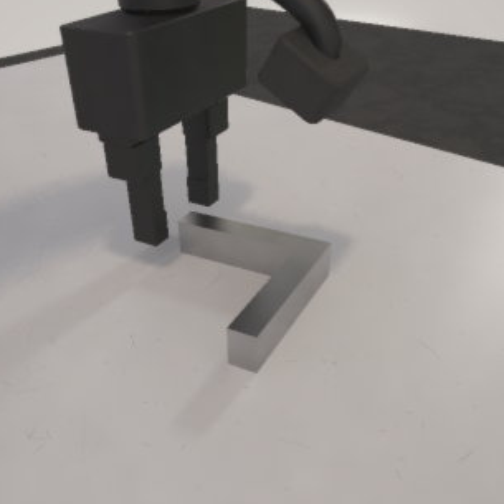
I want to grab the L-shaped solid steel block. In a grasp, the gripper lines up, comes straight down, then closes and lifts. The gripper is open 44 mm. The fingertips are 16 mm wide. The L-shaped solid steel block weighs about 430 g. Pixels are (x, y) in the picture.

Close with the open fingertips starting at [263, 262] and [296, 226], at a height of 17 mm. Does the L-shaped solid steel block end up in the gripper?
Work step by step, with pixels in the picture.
Way in: clear.
The fingers overlap it by 4 mm from their tips.
Width at the pads: 14 mm
Once gripped, the pads press on it head-on.
Weight: about 430 g
Center of mass: [262, 272], 22 mm horizontally from the middle of where it's gripped
The pads can hold that.
Answer: Yes.
